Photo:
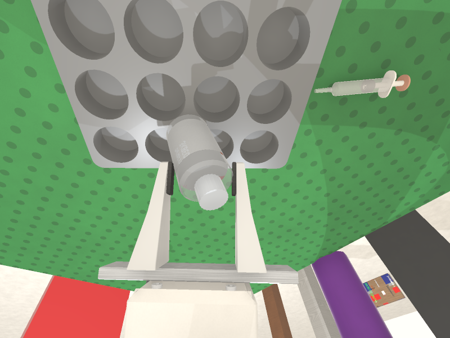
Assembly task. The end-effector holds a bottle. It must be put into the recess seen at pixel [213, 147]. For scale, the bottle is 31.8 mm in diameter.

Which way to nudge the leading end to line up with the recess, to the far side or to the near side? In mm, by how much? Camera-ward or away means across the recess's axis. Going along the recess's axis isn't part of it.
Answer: far side, 17 mm
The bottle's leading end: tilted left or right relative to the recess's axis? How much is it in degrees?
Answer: left, 13.1°
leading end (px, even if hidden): x=187, y=133
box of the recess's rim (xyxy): [194, 129, 233, 163]
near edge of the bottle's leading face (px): x=186, y=116
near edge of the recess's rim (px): x=214, y=129
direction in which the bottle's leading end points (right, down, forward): [-0.31, -0.65, 0.70]
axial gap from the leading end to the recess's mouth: 6 mm
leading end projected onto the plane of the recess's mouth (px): x=187, y=129
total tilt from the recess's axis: 13.3°
